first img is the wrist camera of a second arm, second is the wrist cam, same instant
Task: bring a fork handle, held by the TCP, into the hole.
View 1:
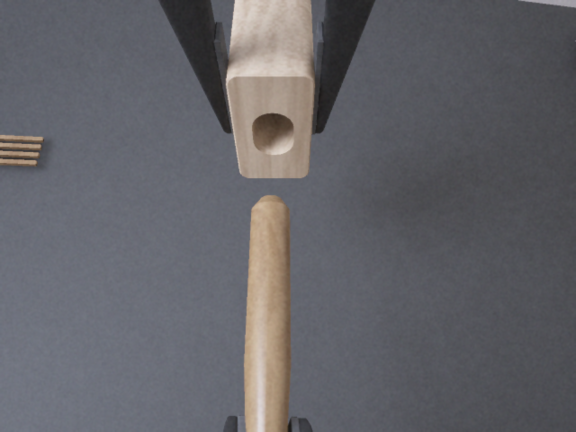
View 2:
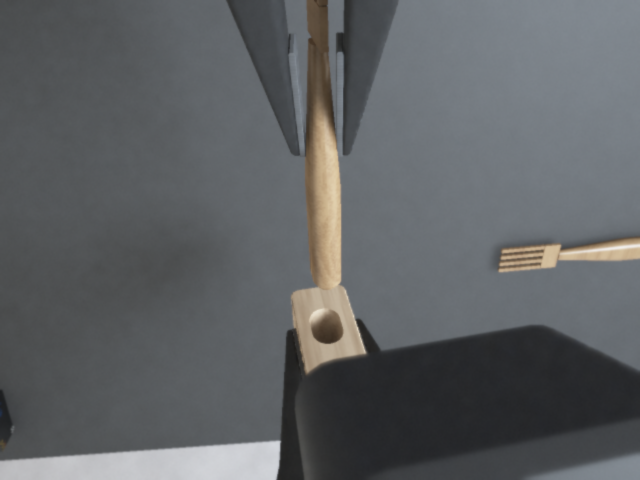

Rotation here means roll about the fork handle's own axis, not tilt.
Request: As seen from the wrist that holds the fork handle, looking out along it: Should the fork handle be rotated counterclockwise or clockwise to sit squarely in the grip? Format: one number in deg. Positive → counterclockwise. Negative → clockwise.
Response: -12
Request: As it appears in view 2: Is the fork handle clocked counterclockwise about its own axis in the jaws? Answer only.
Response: yes
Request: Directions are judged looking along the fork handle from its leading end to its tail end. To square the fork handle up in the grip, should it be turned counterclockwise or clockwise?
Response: counterclockwise
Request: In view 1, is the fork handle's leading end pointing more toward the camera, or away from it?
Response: away
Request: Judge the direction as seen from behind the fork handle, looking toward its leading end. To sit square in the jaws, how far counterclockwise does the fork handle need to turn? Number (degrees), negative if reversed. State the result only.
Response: -12
